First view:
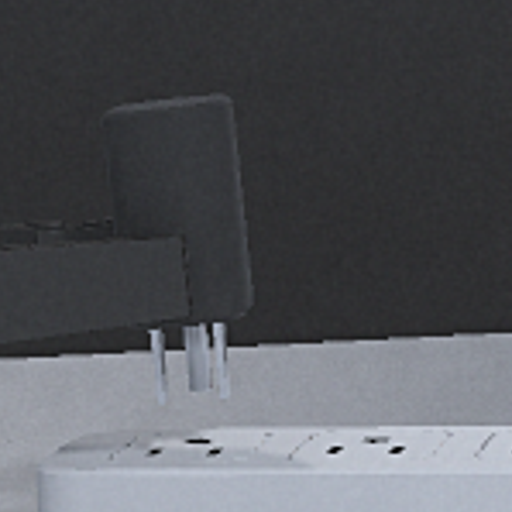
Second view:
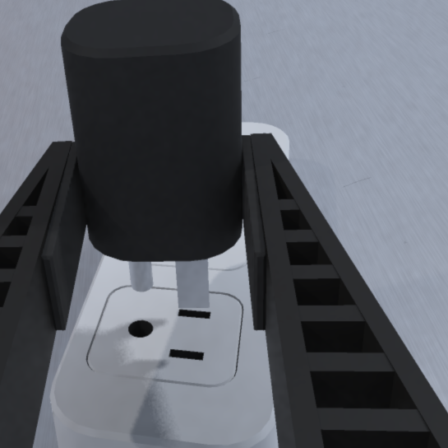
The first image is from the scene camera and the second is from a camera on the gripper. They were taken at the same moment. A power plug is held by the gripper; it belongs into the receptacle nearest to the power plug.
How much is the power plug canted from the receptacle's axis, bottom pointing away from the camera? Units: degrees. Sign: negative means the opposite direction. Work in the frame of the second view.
3
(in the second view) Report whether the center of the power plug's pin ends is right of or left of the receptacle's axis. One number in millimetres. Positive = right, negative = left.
1.2
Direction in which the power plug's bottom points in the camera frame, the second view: [0.11, 0.85, 0.51]
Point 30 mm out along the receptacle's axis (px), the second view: (159, 216)
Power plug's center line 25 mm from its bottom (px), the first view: (184, 274)
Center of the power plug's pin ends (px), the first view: (198, 395)
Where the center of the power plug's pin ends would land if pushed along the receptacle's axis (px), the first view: (201, 447)
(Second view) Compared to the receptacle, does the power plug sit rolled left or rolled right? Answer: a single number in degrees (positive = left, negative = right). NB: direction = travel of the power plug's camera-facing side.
-8
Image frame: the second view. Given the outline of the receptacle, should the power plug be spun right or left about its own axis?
Left
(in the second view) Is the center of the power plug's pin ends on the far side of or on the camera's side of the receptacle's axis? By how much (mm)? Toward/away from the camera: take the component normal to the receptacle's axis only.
2.1 mm to the far side
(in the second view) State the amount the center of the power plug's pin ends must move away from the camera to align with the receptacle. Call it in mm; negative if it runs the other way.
-2.1
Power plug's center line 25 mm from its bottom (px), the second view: (162, 188)
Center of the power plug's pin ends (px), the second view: (169, 285)
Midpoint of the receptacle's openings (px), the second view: (167, 331)
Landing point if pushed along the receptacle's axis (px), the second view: (172, 324)
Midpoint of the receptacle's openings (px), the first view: (190, 446)
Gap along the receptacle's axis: 10.7 mm
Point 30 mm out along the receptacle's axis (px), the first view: (182, 302)
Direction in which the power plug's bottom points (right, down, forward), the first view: [0.12, 0.98, 0.13]
